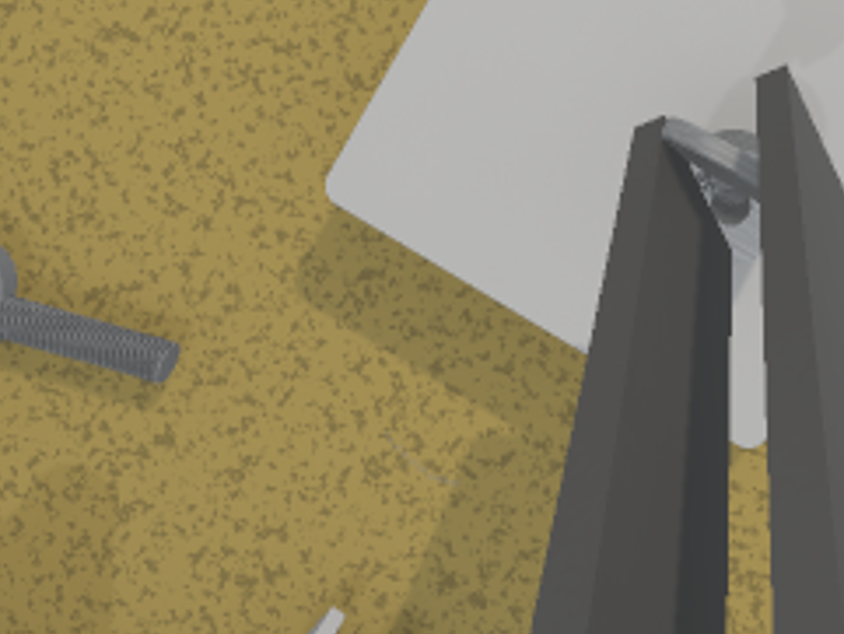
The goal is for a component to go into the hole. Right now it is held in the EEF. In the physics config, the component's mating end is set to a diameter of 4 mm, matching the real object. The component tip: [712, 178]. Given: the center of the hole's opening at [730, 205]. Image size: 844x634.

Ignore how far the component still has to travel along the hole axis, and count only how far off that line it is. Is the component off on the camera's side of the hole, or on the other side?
the camera's side
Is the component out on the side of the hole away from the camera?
No
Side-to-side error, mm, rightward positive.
-2.8 mm
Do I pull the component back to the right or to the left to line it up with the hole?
right
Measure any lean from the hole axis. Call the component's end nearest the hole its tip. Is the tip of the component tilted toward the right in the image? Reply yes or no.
no
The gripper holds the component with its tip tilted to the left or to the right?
The tip is tilted to the left.
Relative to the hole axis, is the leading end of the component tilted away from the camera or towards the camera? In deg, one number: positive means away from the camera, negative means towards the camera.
19.2
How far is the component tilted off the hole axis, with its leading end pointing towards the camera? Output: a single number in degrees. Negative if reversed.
-19.2
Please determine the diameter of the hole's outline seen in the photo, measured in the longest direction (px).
41 px
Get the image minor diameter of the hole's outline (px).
40 px
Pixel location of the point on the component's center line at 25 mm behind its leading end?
[741, 165]
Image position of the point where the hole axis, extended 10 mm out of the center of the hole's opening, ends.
[726, 230]
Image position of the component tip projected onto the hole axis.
[729, 212]
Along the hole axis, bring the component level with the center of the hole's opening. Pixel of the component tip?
[714, 172]
